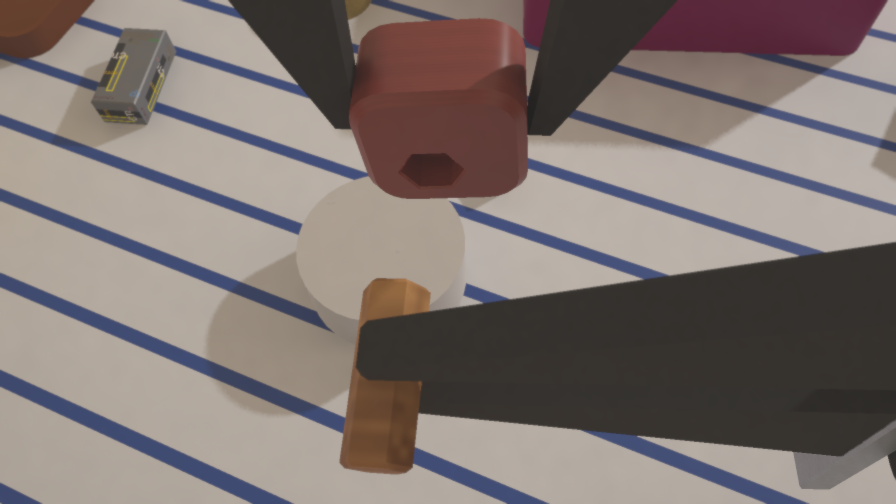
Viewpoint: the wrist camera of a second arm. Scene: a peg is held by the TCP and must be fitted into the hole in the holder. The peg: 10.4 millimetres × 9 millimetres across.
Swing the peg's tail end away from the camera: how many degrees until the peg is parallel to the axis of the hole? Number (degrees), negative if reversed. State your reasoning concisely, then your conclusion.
If it were straight, the peg would be seen about 64° from end-on
It's seen about 71° from end-on
Its tail end leans 71 - 64 = 7° farther from the camera, so its tip points closer to the camera
=> -7

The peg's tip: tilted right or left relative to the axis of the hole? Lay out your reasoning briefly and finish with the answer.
Tip at (397, 287)
20 mm back along its center line: (380, 422)
If it were straight, that would be at (385, 419)
The difference has a component of 5.3 px left
At about 7.31 px/mm, that's 5.3 / 7.31 = 0.7 mm
Its tail end leans asin(0.7 / 20) = 2° that way, so its tip points right
=> right

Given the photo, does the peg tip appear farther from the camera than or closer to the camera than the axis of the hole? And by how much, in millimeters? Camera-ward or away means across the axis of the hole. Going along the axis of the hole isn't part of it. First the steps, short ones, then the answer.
Tip at (397, 287), hole at (432, 171)
Gap along the axis ≈ 23.5 mm
Pushed straight in, it lands at (408, 159)
Its miss has a component of 10.4 px closer to the camera
Scale that way ≈ 3.53 px/mm
Offset = 10.4 / 3.53 = 2.9 mm
=> 2.9 mm closer

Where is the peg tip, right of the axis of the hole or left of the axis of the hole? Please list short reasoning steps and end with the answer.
Tip at (397, 287), hole at (432, 171)
Gap along the axis ≈ 23.5 mm
Pushed straight in, it lands at (408, 159)
Its miss has a component of 24.7 px left
Scale that way ≈ 6.01 px/mm
Offset = 24.7 / 6.01 = 4.1 mm
=> left

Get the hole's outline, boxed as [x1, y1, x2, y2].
[401, 154, 462, 188]

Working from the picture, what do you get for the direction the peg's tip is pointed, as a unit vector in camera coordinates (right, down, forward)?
[0.08, -0.92, 0.37]

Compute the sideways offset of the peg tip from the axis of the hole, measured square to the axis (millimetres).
5.1
